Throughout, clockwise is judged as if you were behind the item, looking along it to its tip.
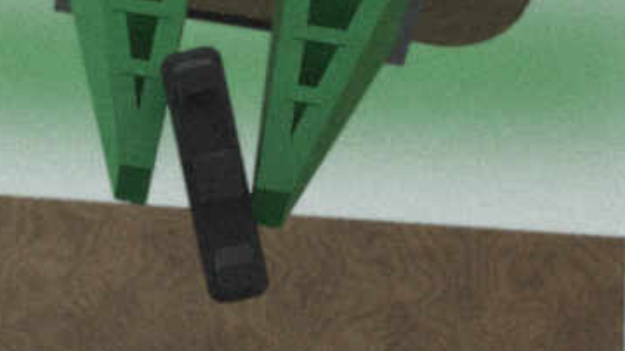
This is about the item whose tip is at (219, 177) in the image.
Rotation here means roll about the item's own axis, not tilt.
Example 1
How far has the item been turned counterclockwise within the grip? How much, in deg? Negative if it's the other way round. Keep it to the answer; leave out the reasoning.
-23
